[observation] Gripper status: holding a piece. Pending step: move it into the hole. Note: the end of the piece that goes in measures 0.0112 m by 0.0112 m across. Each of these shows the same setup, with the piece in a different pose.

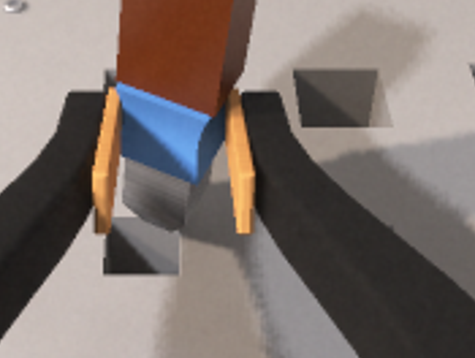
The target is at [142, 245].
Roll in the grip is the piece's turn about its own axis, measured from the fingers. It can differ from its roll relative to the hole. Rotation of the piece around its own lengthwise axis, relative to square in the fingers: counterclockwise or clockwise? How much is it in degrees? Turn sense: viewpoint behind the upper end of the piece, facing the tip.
clockwise, 24°
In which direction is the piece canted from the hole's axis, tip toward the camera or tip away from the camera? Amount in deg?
away, 2°
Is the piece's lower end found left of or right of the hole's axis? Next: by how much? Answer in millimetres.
right, 3.7 mm

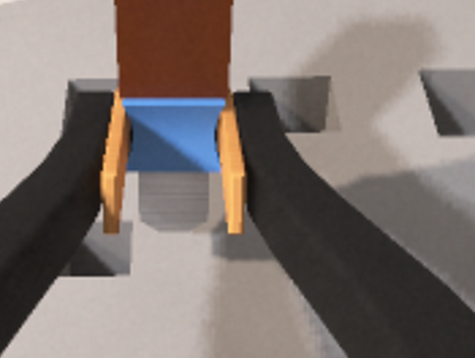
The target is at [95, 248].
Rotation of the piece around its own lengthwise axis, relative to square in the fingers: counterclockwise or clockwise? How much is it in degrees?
0°
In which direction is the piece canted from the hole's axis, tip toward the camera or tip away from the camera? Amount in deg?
0°
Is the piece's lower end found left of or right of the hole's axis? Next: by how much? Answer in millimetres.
right, 13.9 mm

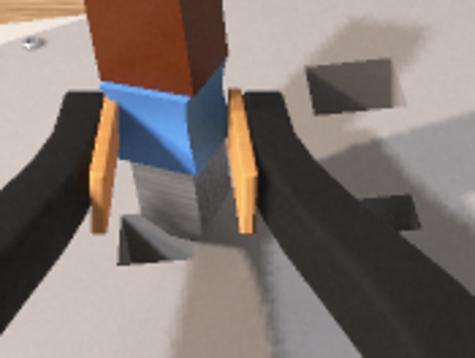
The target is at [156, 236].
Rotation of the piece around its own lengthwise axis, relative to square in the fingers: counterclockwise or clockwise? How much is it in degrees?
clockwise, 28°
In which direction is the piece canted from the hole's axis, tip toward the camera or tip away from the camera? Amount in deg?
0°
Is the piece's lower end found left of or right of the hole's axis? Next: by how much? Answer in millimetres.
right, 6.0 mm

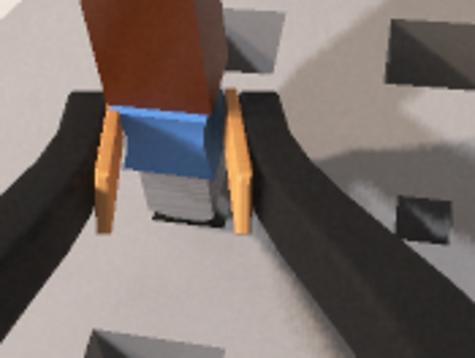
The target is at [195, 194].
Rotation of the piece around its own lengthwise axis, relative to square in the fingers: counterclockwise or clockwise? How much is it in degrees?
clockwise, 14°
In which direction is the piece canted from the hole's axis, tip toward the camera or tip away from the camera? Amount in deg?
0°
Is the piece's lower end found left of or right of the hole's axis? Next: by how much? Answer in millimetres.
left, 0.9 mm

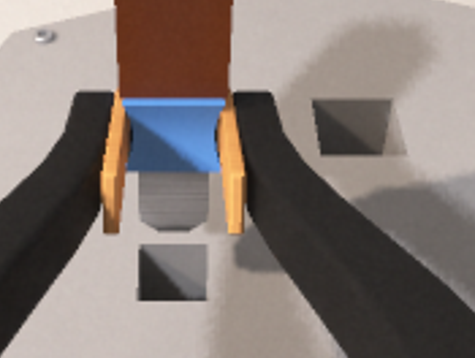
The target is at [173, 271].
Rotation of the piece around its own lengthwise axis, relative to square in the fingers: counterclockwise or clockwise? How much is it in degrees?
0°
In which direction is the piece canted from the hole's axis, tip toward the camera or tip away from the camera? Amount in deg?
0°
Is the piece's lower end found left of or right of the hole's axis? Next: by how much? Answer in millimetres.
0.0 mm

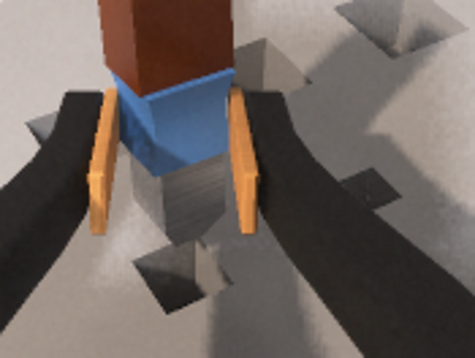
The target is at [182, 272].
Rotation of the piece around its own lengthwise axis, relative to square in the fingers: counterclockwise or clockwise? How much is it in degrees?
counterclockwise, 29°
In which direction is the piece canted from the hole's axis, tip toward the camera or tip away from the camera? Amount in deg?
toward, 10°
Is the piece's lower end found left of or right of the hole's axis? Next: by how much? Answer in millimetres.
left, 0.1 mm

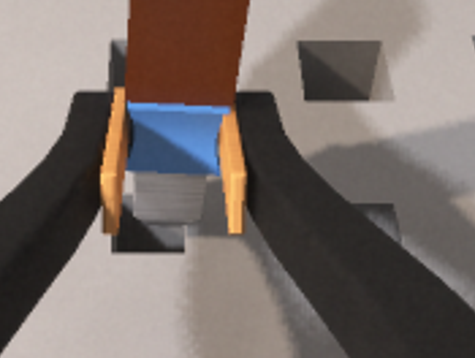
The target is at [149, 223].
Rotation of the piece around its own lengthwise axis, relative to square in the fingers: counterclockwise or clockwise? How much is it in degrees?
0°
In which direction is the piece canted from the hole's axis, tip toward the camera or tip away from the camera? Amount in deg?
toward, 1°
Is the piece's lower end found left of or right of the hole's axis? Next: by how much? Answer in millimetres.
right, 2.7 mm

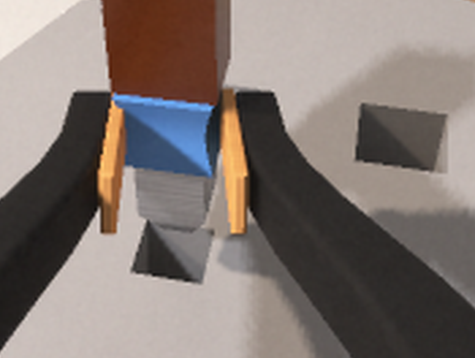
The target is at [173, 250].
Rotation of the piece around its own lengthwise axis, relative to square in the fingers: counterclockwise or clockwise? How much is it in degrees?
clockwise, 13°
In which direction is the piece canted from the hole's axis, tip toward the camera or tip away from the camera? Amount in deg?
away, 1°
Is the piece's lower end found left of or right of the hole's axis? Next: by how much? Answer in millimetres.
right, 1.1 mm
